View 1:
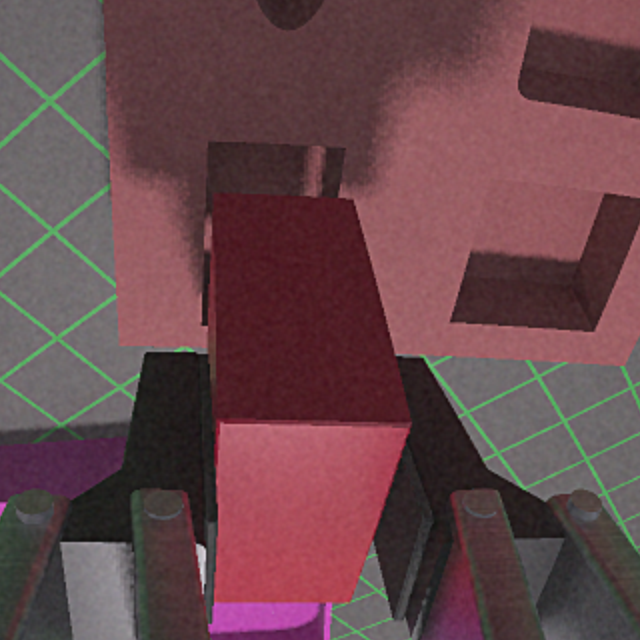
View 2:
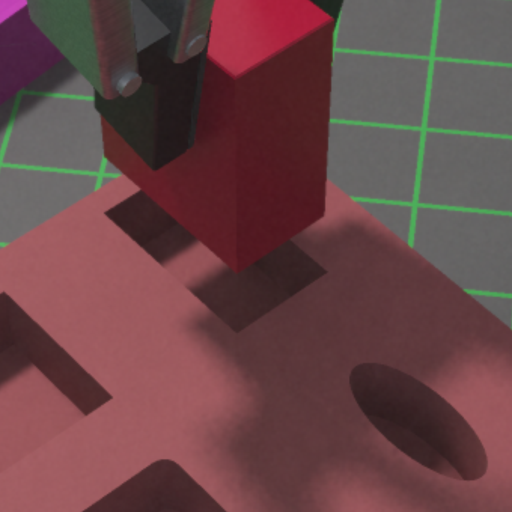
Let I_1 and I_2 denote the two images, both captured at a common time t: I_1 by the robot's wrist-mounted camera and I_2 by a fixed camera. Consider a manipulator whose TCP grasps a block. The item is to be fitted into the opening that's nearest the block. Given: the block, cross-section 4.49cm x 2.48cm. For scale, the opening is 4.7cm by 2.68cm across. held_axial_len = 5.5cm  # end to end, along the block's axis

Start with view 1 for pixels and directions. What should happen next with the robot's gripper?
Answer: It's lined up and straight, so push it straight in.
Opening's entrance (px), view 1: (268, 242)
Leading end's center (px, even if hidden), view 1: (273, 293)
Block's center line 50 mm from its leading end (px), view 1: (293, 501)
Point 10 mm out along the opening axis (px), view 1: (271, 270)
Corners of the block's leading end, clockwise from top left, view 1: (215, 193), (350, 199), (319, 377), (207, 374)
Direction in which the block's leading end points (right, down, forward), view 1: [0.02, -0.75, 0.66]
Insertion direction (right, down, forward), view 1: [0.02, -0.75, 0.66]
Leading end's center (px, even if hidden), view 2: (212, 187)
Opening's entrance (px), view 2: (214, 242)
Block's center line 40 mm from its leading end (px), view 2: (209, 46)
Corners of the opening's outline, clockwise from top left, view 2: (103, 213), (192, 157), (328, 272), (236, 333)
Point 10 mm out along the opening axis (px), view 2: (213, 211)
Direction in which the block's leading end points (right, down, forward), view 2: [0.02, 0.56, 0.83]
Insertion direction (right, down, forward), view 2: [0.02, 0.56, 0.83]
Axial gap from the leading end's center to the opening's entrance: 17.5 mm
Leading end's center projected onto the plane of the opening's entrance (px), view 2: (214, 241)
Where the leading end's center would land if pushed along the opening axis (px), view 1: (267, 242)
